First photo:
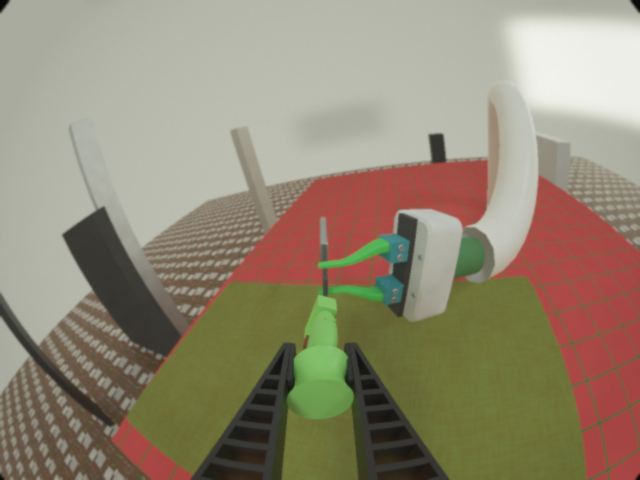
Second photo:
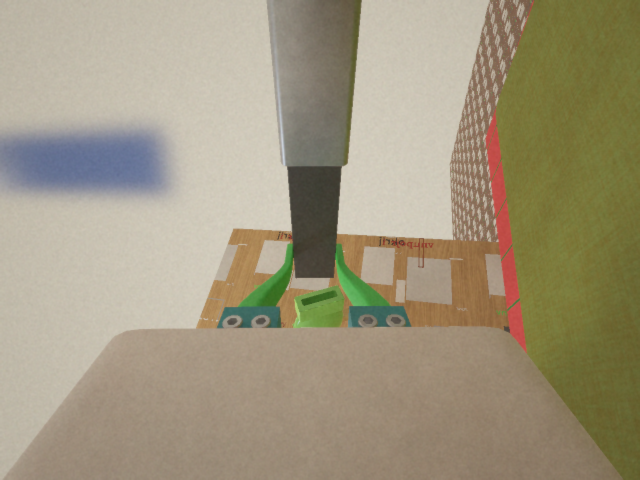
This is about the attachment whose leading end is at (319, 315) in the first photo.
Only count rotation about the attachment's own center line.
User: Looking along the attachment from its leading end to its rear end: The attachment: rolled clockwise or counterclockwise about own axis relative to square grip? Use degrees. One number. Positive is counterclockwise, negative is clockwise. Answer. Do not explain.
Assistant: 18
